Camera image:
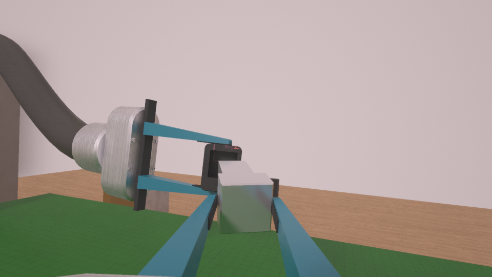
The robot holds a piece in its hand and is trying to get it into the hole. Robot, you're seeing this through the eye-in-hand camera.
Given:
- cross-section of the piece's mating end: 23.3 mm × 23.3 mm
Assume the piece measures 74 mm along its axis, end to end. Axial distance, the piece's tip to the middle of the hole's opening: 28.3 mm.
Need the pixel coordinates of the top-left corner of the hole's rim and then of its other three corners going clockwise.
(210, 149), (237, 152), (234, 180), (207, 177)
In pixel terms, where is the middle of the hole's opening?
(222, 164)
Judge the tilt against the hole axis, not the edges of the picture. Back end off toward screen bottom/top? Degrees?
Toward screen bottom, 10°
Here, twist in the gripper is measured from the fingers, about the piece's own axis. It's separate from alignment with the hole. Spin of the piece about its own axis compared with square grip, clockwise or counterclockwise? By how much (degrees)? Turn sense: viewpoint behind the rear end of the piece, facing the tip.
0 degrees
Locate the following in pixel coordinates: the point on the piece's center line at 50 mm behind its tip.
(240, 195)
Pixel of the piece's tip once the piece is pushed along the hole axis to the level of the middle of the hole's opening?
(231, 170)
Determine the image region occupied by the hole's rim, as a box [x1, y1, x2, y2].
[207, 149, 237, 180]
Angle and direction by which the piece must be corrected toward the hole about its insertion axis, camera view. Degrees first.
5° clockwise
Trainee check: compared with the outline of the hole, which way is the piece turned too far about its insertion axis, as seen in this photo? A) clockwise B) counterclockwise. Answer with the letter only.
B
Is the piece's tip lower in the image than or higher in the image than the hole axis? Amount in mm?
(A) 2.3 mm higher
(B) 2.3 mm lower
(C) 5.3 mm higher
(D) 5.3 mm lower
D
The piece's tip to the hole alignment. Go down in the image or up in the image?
up
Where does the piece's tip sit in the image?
(231, 173)
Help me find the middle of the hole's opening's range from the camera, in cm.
27.2 cm
